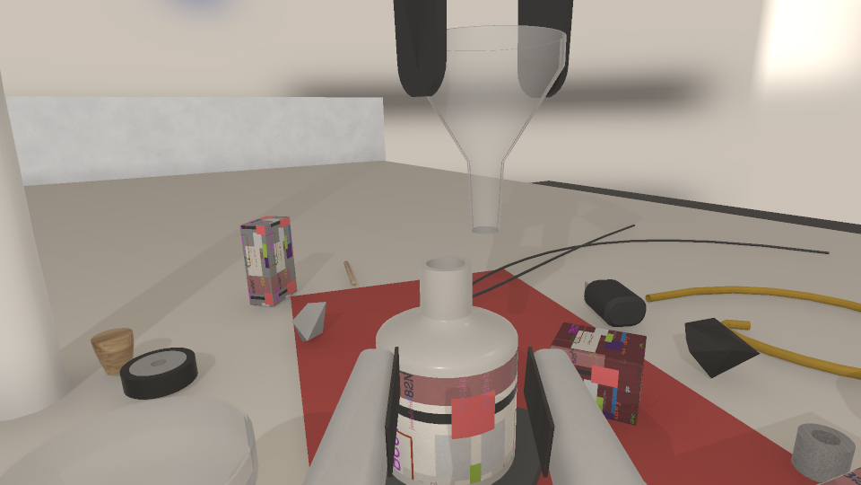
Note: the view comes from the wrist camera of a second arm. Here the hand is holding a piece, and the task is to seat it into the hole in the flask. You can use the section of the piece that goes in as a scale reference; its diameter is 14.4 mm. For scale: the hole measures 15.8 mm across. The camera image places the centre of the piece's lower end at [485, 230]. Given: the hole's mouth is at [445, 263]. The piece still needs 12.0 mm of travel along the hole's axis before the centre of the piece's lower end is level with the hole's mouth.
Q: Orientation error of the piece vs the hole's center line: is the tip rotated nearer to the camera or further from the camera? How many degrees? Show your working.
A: If it were straight, the piece would be seen about 77° from end-on
It's seen about 77° from end-on
Its top leans 77 - 77 = 0°
=> 0 degrees
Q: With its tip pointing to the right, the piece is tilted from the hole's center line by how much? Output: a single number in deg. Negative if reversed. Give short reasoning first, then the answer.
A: Tip at [485, 230]
50 mm back along its center line: [486, 101]
If it were straight, that would be at [486, 101]
The difference has a component of 0.0 px to the left
At about 2.66 px/mm, that's 0.0 / 2.66 = 0.0 mm
Its top leans asin(0.0 / 50) = 0° that way
=> 0
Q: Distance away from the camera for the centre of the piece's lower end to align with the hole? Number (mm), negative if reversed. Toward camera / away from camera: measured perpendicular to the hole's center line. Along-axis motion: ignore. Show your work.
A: Tip at [485, 230], hole at [445, 263]
Gap along the axis ≈ 12.0 mm
Pushed straight in, it lands at [485, 259]
Its miss has a component of 3.8 px further from the camera
Scale that way ≈ 0.72 px/mm
Offset = 3.8 / 0.72 = 5.3 mm
=> -5.3
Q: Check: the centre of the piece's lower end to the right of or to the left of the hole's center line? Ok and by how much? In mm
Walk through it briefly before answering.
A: Tip at [485, 230], hole at [445, 263]
Gap along the axis ≈ 12.0 mm
Pushed straight in, it lands at [485, 259]
Its miss has a component of 39.5 px to the right
Scale that way ≈ 2.46 px/mm
Offset = 39.5 / 2.46 = 16.1 mm
=> 16.1 mm right
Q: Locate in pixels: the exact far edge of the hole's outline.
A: [446, 257]
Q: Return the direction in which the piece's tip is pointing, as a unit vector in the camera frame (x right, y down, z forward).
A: [0.02, 0.97, 0.25]
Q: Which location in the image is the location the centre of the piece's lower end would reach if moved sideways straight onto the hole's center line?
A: [445, 234]
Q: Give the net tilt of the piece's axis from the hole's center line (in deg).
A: 1
